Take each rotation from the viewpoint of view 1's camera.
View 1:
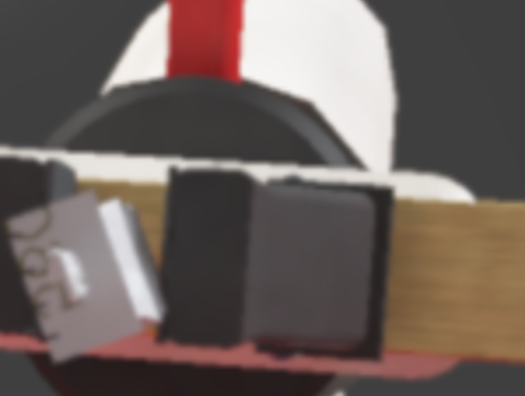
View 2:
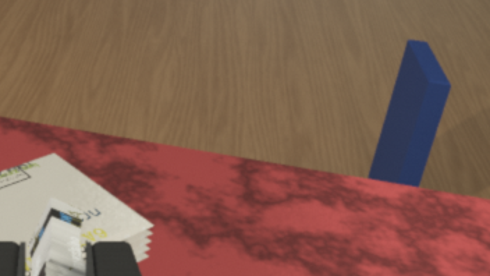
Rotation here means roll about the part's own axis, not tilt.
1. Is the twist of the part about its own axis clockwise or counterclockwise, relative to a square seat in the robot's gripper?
Counterclockwise

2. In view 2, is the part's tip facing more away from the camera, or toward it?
Away
